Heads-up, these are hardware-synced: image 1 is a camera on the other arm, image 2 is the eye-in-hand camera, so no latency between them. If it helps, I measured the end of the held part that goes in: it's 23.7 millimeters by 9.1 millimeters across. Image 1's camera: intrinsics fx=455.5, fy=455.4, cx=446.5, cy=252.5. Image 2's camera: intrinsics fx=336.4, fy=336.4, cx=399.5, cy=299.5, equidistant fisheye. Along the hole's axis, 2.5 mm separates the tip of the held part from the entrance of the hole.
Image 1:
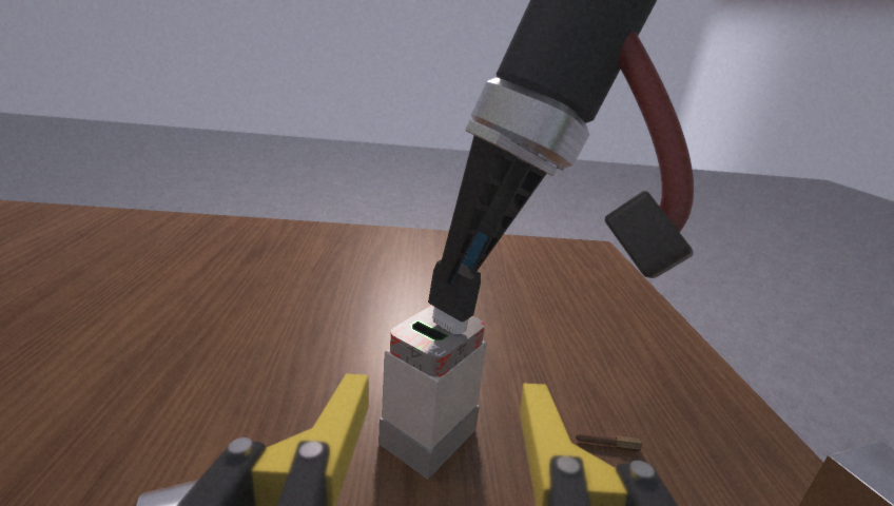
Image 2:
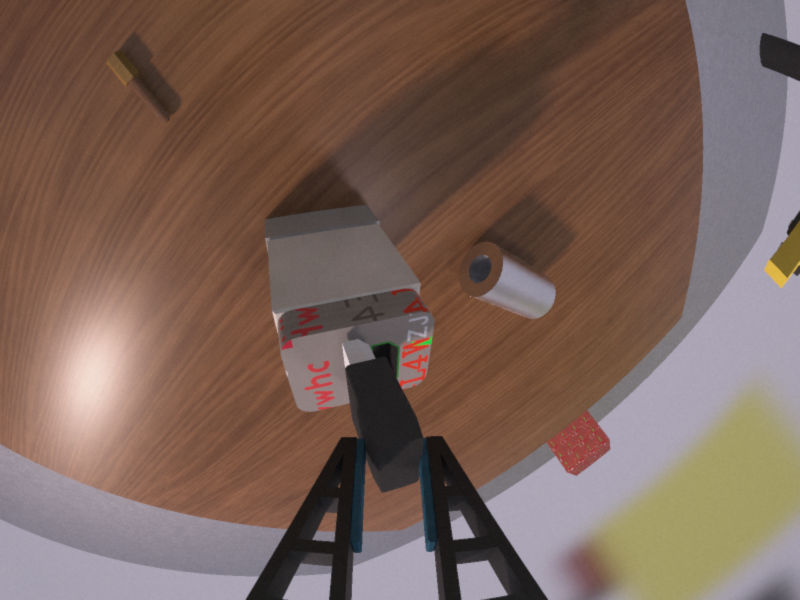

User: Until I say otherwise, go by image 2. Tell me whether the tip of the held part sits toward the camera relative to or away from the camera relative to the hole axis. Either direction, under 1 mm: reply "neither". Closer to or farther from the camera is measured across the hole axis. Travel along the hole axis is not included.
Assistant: toward
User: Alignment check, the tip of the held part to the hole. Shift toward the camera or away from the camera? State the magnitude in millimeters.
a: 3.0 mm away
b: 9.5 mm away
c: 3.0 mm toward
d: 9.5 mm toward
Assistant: b
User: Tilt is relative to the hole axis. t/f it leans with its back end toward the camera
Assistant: true
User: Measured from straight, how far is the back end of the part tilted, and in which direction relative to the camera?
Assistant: 4.8°, toward the camera
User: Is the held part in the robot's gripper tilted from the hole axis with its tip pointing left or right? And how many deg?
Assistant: left, 1.2°
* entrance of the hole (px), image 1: [427, 331]
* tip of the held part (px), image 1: [447, 325]
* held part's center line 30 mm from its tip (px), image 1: [455, 285]
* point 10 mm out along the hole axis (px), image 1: [428, 317]
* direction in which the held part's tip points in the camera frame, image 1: [-0.16, 0.88, 0.44]
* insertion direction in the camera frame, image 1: [-0.09, 0.91, 0.40]
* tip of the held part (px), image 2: [357, 365]
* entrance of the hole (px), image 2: [385, 366]
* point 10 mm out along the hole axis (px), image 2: [394, 386]
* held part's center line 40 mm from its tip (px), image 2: [397, 460]
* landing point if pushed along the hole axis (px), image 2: [355, 359]
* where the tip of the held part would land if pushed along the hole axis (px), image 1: [447, 328]
